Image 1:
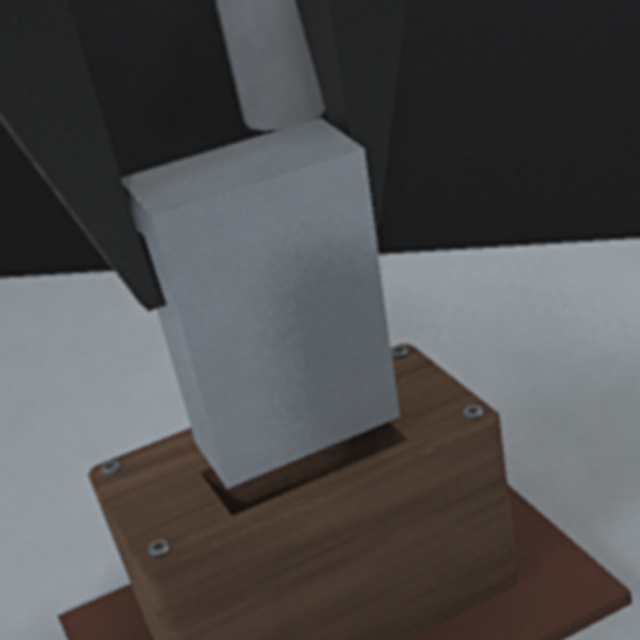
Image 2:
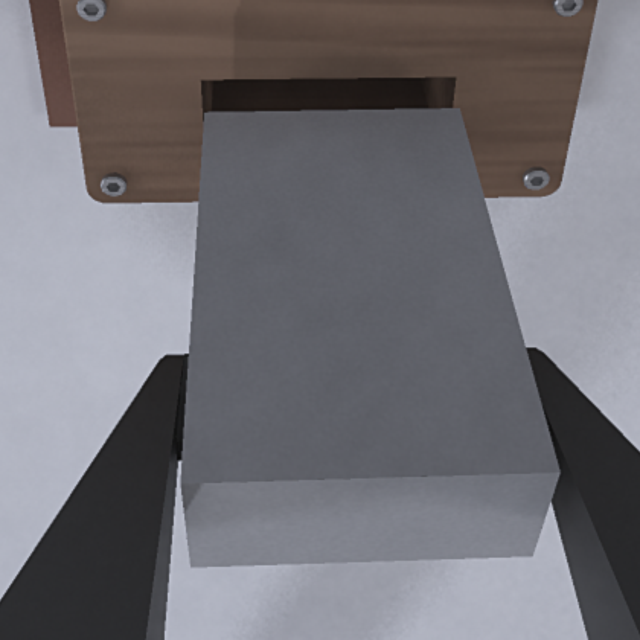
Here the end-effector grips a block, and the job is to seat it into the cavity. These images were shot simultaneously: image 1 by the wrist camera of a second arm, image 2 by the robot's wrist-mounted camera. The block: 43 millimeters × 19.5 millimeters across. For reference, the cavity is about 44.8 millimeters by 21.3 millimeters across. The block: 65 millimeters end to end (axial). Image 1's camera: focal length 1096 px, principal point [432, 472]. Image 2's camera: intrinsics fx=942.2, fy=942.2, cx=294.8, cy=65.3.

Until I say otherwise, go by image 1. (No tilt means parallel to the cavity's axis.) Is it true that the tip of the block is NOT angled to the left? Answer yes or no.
no
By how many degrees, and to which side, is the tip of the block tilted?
2° to the left
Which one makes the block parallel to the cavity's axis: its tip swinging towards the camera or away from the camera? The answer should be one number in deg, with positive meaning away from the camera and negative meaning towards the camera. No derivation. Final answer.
-4
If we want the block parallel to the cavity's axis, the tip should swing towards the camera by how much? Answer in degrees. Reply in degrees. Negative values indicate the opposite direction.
4
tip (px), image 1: [297, 429]
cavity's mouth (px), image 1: [303, 455]
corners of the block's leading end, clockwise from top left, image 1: [195, 442], [361, 377], [399, 416], [227, 488]
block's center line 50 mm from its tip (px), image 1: [256, 234]
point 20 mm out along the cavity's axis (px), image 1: [285, 383]
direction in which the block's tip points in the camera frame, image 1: [0.09, 0.76, 0.65]
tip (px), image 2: [330, 153]
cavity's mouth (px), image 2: [327, 127]
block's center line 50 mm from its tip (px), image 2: [355, 409]
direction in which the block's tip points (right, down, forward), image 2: [-0.04, -0.60, 0.80]
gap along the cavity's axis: 0.75 cm
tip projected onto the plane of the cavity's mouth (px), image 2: [328, 128]
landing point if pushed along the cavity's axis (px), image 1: [304, 455]
